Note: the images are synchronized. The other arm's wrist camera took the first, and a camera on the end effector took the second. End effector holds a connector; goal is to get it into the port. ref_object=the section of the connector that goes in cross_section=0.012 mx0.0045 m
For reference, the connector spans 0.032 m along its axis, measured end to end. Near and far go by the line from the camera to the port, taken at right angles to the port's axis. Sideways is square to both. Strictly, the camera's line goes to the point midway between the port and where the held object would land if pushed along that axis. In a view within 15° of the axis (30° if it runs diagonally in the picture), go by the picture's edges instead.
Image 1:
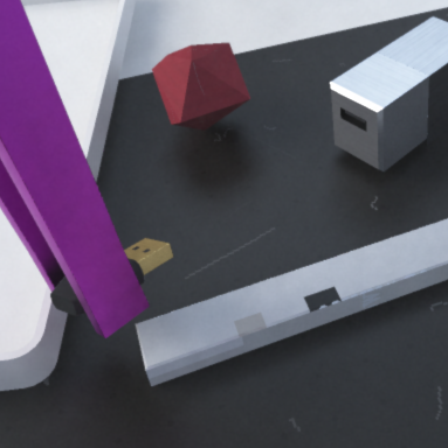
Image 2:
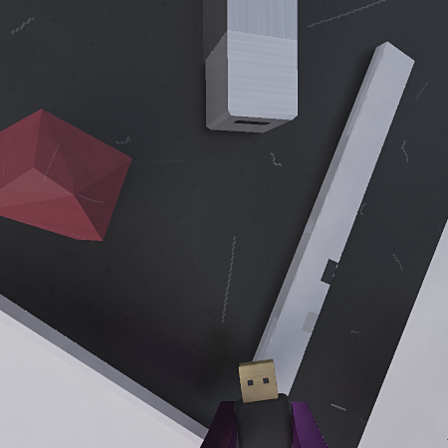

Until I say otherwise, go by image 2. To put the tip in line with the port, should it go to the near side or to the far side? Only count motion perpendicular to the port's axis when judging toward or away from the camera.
Far side
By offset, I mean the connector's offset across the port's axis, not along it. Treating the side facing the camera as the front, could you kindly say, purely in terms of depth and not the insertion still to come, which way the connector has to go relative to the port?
Toward the back
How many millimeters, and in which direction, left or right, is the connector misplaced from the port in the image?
0.8 mm, right
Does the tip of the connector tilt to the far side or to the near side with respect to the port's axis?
Far side
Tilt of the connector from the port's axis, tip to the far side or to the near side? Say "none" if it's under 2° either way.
Far side
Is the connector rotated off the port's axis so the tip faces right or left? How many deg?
Left, 7.4°
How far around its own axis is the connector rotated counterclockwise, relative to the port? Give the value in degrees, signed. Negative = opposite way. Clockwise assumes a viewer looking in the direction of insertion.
21.8
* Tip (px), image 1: [159, 247]
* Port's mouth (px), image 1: [353, 119]
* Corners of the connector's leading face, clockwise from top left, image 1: [145, 237], [169, 242], [174, 256], [150, 251]
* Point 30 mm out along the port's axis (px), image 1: [291, 162]
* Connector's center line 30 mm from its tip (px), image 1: [68, 301]
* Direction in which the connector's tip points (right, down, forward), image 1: [0.64, -0.35, 0.69]
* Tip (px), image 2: [255, 362]
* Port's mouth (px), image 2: [251, 122]
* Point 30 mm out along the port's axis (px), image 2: [252, 209]
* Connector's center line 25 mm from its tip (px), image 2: [266, 439]
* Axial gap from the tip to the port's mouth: 82.5 mm
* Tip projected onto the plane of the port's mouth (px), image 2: [254, 121]
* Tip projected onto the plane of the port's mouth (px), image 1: [353, 113]
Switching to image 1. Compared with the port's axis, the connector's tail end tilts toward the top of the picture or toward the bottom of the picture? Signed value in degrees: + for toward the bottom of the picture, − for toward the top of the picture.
-3.6
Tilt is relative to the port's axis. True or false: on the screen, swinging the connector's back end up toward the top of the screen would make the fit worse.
True
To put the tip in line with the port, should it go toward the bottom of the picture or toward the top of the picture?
Down
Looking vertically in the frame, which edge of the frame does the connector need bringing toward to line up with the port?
The bottom edge
